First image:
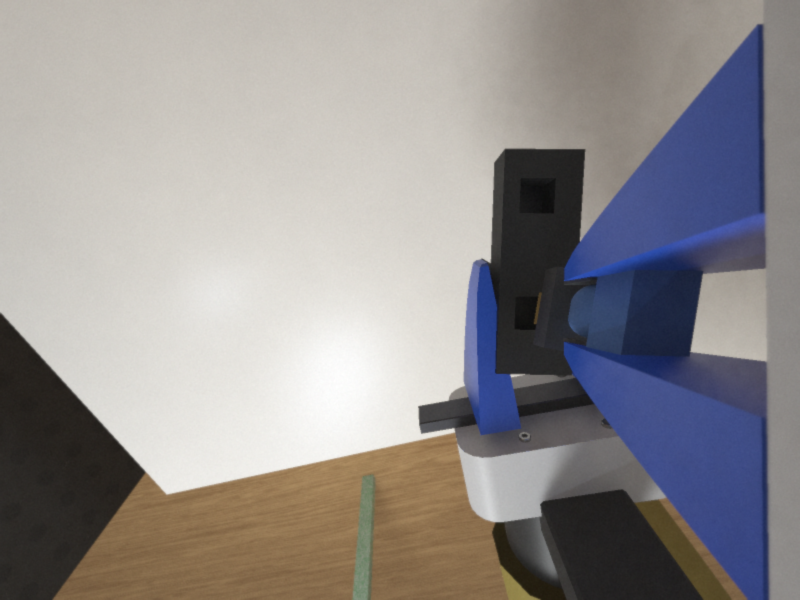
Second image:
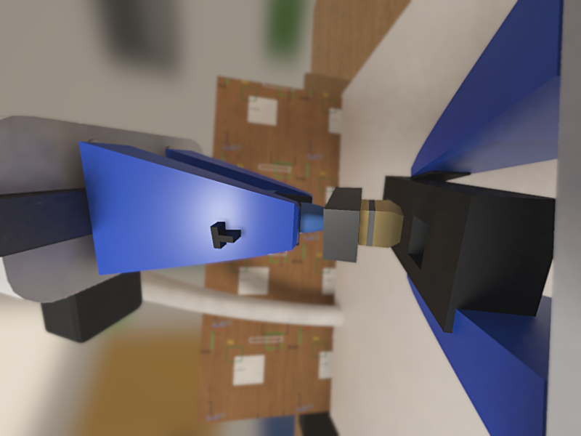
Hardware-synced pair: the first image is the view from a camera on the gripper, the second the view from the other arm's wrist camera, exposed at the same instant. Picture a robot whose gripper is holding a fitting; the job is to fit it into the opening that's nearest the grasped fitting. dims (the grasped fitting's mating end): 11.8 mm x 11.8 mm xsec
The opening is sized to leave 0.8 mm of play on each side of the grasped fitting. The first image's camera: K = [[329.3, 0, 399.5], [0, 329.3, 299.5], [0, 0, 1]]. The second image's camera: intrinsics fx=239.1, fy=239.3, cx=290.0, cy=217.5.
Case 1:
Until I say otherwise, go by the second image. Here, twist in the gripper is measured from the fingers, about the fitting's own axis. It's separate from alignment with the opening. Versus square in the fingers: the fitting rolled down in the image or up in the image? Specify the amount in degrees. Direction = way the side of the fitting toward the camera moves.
down, 9°
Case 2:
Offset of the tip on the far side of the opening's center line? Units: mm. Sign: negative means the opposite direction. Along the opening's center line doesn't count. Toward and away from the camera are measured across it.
0.5
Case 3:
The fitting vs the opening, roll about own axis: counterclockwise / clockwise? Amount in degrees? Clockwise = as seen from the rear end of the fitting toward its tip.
clockwise, 9°
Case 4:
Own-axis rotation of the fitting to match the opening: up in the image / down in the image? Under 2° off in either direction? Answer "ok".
up
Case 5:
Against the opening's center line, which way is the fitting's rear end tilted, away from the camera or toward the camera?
away
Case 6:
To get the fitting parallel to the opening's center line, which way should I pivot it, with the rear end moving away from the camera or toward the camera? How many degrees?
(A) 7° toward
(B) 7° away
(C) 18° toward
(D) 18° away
A
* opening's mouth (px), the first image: (531, 313)
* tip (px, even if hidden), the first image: (548, 310)
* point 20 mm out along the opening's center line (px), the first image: (553, 320)
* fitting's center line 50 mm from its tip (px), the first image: (634, 312)
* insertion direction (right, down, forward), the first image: [0.03, -0.08, 1.00]
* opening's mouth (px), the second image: (417, 240)
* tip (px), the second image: (400, 224)
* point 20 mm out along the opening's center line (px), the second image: (350, 235)
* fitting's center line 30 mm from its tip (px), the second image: (307, 217)
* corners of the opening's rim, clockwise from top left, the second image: (413, 215), (428, 225), (420, 270), (407, 253)
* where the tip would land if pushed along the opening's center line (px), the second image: (417, 225)
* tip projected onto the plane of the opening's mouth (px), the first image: (543, 309)
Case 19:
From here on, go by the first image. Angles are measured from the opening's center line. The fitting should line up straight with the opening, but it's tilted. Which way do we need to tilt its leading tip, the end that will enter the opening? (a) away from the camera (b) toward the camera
b
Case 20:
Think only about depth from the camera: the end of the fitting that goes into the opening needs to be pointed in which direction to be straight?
Toward the camera
